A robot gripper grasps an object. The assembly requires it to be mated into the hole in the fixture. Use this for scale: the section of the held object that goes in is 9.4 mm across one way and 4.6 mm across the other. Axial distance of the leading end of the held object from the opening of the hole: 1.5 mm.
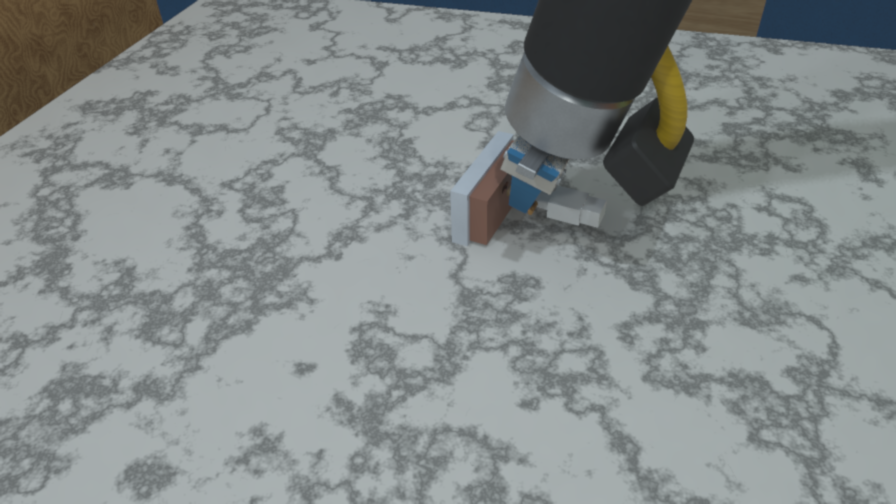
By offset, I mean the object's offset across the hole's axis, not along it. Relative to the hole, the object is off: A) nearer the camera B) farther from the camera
B

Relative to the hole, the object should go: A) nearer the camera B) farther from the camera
A

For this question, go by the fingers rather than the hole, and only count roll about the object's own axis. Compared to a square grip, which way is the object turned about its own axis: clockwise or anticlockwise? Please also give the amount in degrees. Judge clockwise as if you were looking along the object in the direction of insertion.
Unclear from this view: probably between 16.0 degrees clockwise and 16.0 degrees anticlockwise. A closer look or another angle would help.

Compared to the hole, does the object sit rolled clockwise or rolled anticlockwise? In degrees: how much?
Unclear from this view: somewhere between 13.0 degrees clockwise and 19.0 degrees anticlockwise. A closer look or another angle would help.

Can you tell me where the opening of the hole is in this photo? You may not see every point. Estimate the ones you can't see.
[505, 187]

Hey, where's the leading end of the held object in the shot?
[509, 190]

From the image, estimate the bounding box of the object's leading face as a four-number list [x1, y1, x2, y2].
[506, 185, 511, 195]

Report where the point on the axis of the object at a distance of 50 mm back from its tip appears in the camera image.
[585, 209]

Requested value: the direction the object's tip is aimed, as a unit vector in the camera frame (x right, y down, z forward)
[-0.90, -0.27, 0.34]

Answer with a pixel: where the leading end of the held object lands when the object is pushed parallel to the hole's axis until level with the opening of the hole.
[506, 189]

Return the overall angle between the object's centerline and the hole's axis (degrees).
0.0 degrees
